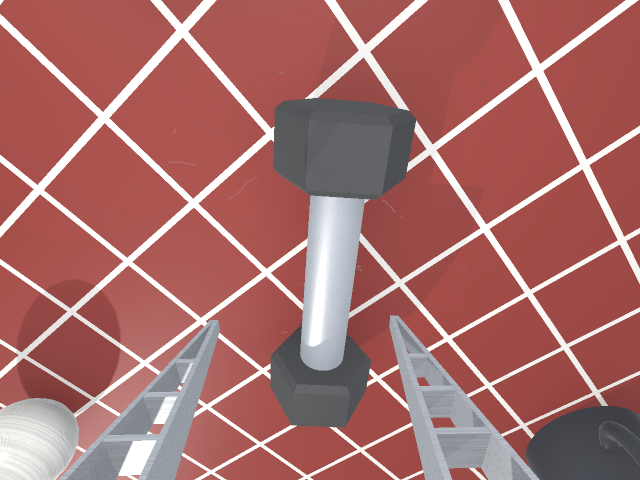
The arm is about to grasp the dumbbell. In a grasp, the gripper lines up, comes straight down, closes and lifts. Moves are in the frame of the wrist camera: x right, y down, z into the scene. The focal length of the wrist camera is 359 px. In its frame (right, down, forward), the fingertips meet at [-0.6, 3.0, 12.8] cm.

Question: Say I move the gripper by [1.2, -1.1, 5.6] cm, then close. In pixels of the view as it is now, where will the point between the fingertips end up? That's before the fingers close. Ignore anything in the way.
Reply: [332, 277]

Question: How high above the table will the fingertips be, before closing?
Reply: 1.9 cm

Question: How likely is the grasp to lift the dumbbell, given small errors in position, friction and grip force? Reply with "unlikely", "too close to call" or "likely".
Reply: likely
